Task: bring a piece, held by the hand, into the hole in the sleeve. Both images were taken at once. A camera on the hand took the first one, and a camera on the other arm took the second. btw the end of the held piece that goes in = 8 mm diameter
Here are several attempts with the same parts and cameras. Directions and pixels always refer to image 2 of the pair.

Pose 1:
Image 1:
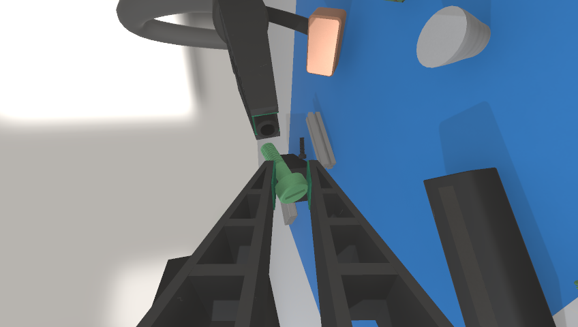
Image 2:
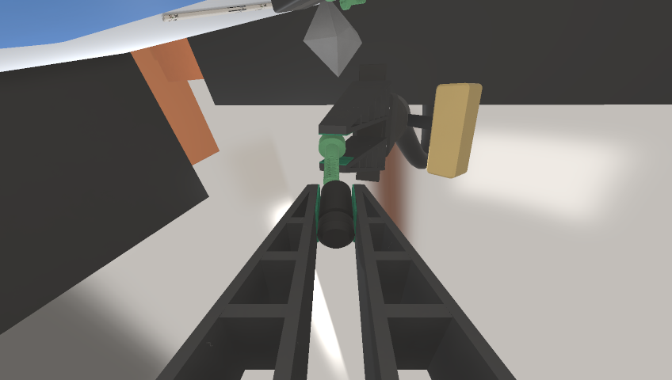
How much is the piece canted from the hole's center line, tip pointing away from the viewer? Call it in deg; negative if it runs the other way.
+14
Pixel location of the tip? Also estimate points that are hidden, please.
[331, 183]
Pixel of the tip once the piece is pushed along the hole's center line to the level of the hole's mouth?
[330, 197]

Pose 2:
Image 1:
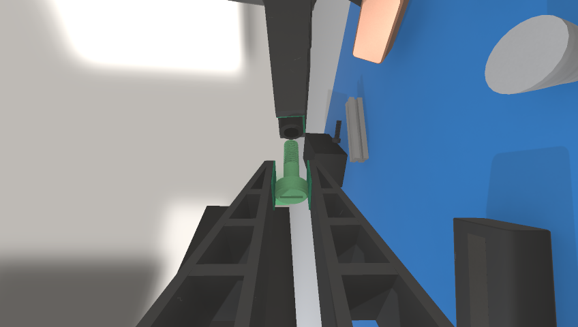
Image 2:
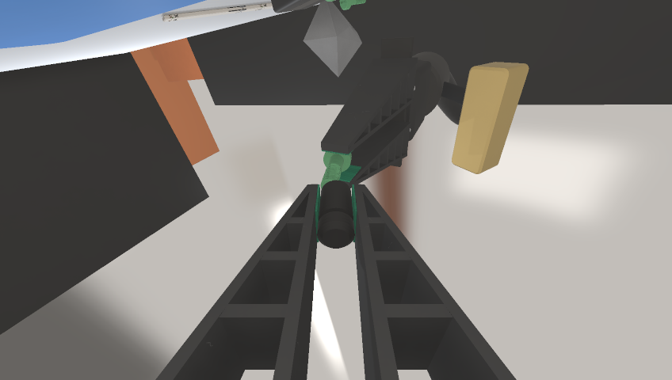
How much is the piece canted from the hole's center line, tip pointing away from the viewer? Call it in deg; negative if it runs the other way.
+1
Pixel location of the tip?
[328, 186]
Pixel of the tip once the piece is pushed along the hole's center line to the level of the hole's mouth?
[328, 193]

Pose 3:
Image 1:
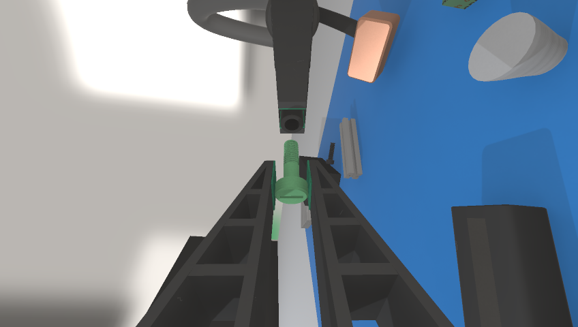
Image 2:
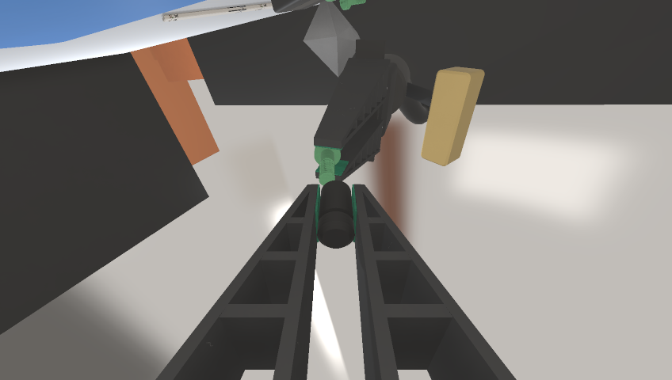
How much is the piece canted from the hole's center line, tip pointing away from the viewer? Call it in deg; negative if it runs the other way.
+1
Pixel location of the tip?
[326, 180]
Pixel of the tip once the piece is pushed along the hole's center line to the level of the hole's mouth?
[326, 193]

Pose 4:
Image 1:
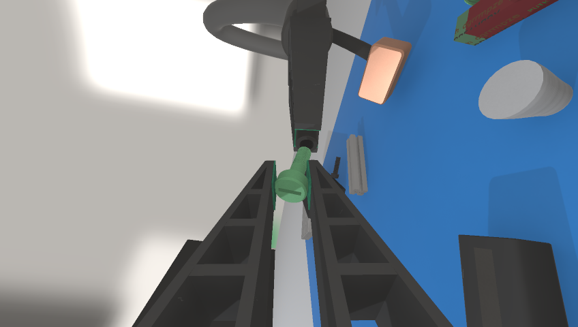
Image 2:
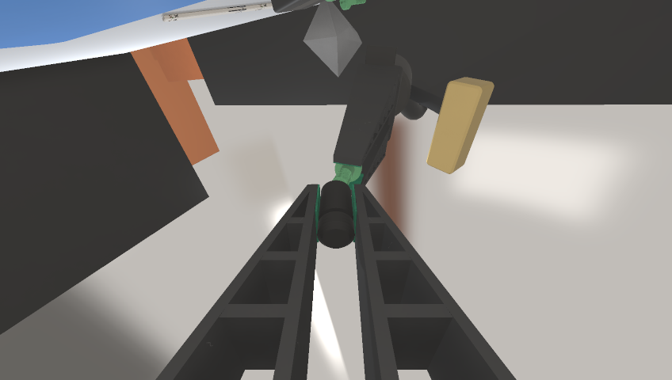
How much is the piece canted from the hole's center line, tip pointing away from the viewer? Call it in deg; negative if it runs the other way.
-12
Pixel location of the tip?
[339, 185]
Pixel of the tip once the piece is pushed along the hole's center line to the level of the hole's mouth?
[339, 194]

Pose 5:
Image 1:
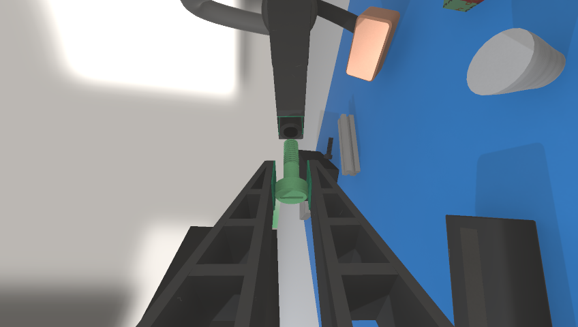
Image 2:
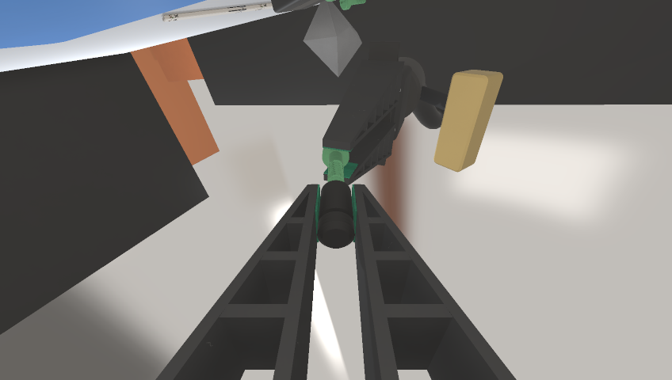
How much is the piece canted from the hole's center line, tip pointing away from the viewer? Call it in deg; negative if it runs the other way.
0
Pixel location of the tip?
[335, 182]
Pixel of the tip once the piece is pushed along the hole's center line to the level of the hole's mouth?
[335, 192]

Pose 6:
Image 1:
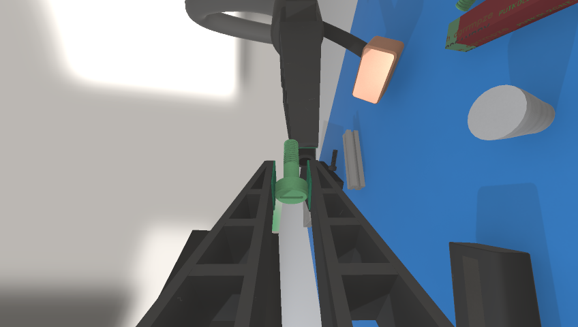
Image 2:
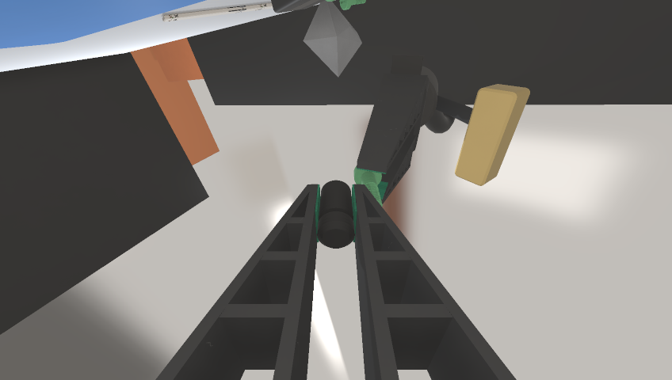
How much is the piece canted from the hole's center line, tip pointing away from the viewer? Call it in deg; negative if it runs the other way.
0
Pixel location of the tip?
[374, 206]
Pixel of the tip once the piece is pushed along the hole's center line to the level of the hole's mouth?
[374, 207]
